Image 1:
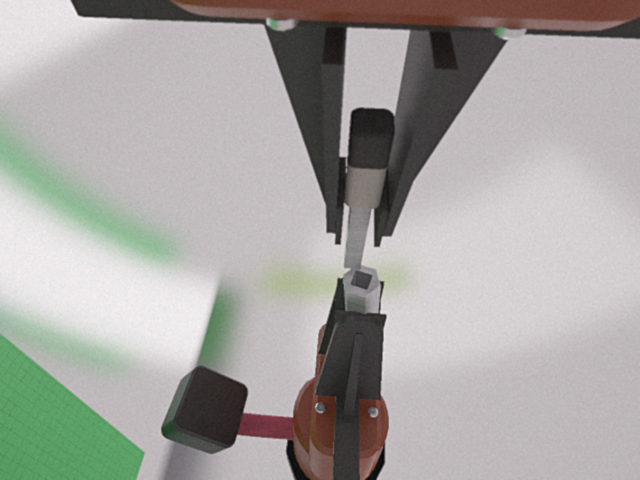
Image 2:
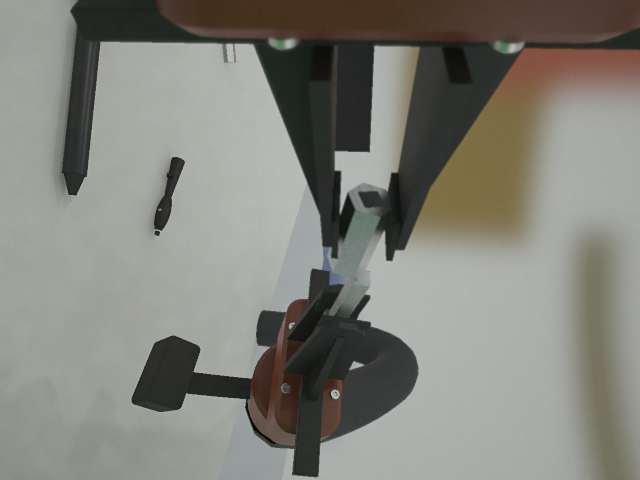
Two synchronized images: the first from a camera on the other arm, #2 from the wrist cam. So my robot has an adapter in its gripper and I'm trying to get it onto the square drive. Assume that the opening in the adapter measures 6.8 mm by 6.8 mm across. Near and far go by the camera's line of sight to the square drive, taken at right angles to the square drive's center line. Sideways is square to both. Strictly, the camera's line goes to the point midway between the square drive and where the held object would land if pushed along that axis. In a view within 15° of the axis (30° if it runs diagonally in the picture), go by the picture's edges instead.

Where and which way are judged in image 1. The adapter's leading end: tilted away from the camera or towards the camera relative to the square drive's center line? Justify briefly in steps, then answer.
Leading end at [361, 279]
20 mm back along its center line: [361, 303]
If it were straight, that would be at [357, 301]
The difference has a component of 1.2 px towards the camera
At about 2.24 px/mm, that's 1.2 / 2.24 = 0.5 mm
Its rear end leans asin(0.5 / 20) = 1° that way, so its leading end points away from the camera
Answer: away
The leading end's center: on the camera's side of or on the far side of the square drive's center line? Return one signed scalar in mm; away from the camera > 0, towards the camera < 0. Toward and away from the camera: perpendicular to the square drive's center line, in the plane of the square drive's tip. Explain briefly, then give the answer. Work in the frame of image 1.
Image 1: leading end at [361, 279], square drive at [352, 262]
Image 2: leading end at [346, 262], square drive at [363, 275]
Let g be the gap along the axis, d the offset away from image 1's camera, and s the offset to the right in image 1
s ≈ 4.5 mm
In image 1 it looks 5.7 mm out along the axis: 0.5 g - 0.87 d + 0.03 s = 5.7
In image 2 it looks 0.8 mm out along the axis: 0.58 g + 0.46 d + 0.67 s = 0.8
Solving: g = 0.9 mm, d = -5.9 mm
Answer: -5.9
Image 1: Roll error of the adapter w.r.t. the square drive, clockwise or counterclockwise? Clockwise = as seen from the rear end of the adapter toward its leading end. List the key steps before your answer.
Across its leading end, its midline runs from [344, 274] to [379, 285]
Matched to the square drive, that would run from [342, 279] to [380, 280]
So it's rolled about 18° counterclockwise
Answer: counterclockwise
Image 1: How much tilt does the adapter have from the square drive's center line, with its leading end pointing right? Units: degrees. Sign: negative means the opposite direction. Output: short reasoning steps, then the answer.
Leading end at [361, 279]
20 mm back along its center line: [361, 303]
If it were straight, that would be at [357, 301]
The difference has a component of 4.6 px right
At about 2.45 px/mm, that's 4.6 / 2.45 = 1.9 mm
Its rear end leans asin(1.9 / 20) = 5° that way, so its leading end points left
Answer: -5
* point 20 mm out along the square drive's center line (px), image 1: [348, 286]
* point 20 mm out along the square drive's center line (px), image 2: [382, 244]
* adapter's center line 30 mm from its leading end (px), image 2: [370, 202]
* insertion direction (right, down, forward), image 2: [-0.22, 0.56, 0.80]
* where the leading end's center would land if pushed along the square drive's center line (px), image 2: [345, 263]
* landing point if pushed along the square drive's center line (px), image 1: [361, 278]
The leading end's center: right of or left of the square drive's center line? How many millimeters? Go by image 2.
left, 7.4 mm
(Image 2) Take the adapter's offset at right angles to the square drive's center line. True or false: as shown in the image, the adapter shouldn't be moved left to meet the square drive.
True
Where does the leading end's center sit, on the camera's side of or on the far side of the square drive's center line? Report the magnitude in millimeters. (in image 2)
far side, 0.7 mm
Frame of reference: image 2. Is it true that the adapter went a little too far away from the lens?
Yes
